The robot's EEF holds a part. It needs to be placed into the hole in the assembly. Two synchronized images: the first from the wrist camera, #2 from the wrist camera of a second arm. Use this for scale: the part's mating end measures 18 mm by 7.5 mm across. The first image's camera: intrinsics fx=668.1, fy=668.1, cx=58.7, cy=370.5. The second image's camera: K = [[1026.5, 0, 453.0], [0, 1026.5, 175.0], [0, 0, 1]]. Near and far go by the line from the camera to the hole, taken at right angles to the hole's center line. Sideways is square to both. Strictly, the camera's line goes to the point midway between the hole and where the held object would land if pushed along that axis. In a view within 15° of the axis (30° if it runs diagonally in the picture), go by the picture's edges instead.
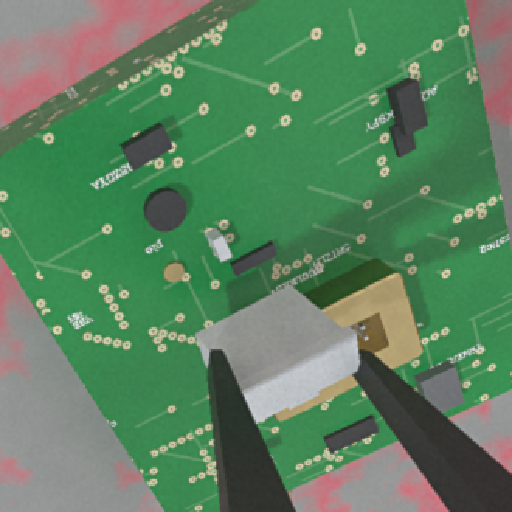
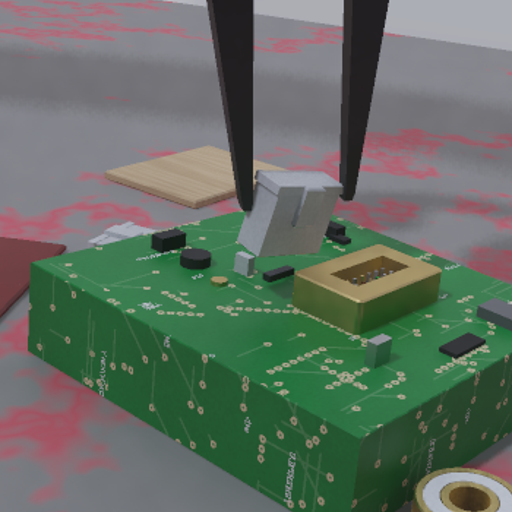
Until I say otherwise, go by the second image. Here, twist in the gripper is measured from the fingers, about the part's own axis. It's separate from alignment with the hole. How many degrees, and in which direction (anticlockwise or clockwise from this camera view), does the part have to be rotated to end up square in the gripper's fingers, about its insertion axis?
22.4°, clockwise
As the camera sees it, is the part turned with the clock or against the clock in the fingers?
against
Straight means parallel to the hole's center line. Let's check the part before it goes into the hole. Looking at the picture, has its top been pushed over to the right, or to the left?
Right
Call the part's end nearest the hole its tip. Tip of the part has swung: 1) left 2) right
1
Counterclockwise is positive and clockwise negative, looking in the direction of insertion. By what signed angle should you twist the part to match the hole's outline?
+5.5°
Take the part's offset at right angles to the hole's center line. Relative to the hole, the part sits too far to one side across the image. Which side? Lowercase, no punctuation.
left
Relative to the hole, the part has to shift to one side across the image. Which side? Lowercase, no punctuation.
right
